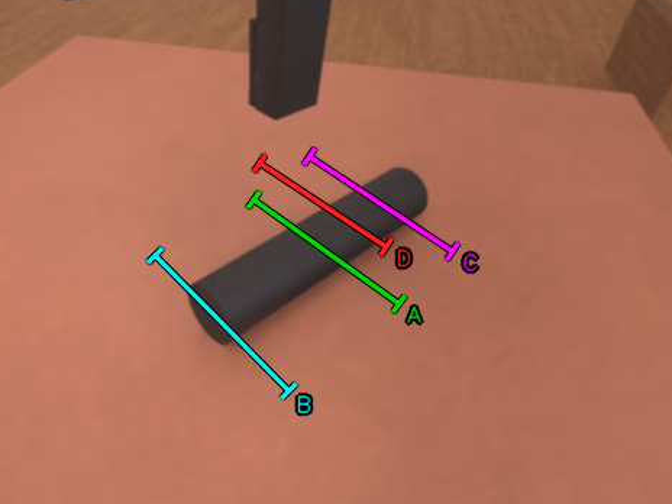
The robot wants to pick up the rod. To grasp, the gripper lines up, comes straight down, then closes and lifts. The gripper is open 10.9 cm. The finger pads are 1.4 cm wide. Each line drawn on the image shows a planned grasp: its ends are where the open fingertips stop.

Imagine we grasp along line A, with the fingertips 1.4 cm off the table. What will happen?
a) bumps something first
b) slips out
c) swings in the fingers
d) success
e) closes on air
d
